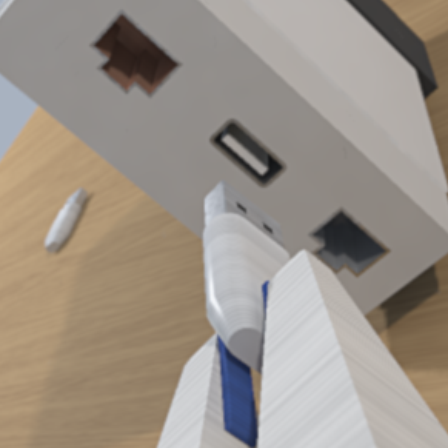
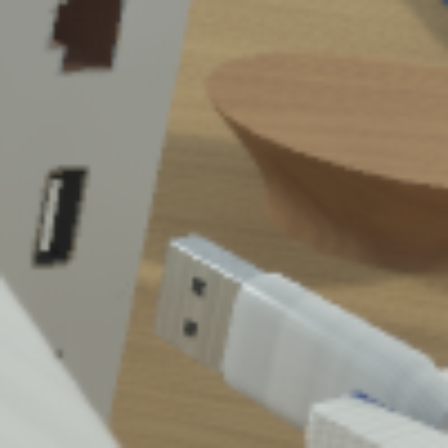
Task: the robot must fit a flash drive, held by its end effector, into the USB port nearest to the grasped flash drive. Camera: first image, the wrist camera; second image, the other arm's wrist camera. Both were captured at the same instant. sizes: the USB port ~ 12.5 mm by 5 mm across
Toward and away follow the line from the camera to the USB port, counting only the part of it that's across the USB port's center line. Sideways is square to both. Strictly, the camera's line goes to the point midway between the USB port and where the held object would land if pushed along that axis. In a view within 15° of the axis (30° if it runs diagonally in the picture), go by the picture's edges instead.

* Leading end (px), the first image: (242, 211)
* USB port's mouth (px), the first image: (248, 153)
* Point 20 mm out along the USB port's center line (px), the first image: (244, 212)
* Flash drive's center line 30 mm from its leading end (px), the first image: (255, 314)
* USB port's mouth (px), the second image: (59, 217)
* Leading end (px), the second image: (173, 283)
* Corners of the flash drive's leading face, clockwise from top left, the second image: (167, 239), (197, 233), (179, 325), (150, 332)
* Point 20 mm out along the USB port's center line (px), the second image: (158, 284)
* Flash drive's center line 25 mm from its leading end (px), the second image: (340, 381)
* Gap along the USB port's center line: 22 mm
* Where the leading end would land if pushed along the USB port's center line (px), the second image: (64, 210)
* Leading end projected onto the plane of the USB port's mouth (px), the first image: (246, 148)
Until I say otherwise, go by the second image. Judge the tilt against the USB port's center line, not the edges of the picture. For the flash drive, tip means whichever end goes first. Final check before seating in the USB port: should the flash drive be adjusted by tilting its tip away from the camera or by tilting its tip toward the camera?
It should be adjusted by tilting its tip 6° away from the camera.
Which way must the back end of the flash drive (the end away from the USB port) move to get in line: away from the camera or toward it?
Toward it
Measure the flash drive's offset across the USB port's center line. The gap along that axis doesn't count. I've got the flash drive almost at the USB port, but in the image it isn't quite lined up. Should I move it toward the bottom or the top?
bottom
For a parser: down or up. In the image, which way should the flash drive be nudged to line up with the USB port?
down
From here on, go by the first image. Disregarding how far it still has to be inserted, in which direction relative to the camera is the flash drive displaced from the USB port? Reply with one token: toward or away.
toward
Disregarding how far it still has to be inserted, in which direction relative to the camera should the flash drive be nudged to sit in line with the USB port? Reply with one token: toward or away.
away
